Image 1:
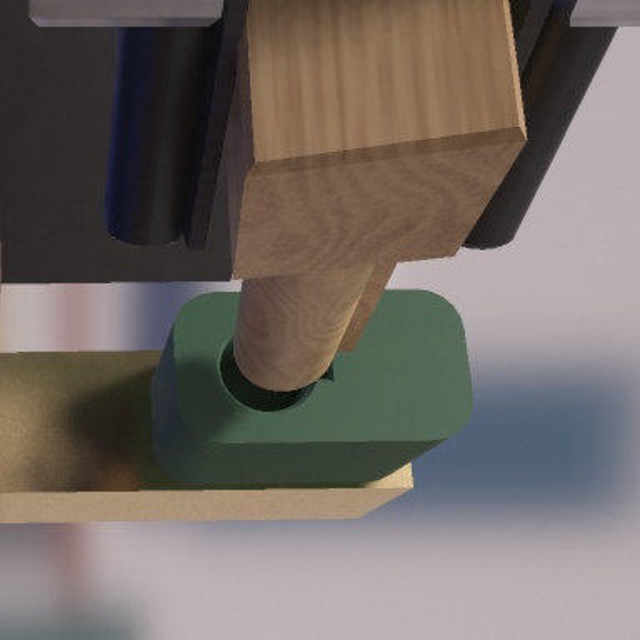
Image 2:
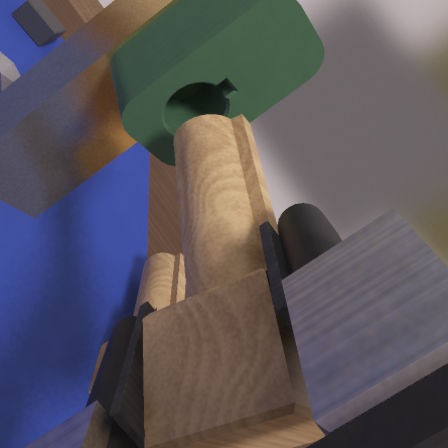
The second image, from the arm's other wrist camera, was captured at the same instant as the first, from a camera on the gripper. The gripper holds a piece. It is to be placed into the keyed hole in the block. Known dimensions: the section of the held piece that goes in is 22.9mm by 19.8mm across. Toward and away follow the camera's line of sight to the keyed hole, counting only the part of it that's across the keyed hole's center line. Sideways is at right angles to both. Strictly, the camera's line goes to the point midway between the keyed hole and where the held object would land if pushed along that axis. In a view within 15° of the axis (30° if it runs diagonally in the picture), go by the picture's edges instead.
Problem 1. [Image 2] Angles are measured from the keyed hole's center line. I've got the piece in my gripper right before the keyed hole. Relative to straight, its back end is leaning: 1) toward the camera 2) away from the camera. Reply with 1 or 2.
2
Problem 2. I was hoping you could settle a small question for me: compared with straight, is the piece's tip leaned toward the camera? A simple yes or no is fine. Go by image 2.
Yes
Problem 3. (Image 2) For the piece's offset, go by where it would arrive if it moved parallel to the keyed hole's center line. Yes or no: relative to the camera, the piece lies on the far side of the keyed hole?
Yes
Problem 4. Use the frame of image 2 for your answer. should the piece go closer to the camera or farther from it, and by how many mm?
closer to the camera, 1.1 mm
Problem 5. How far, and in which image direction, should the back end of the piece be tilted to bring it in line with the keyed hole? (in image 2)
11° to the right
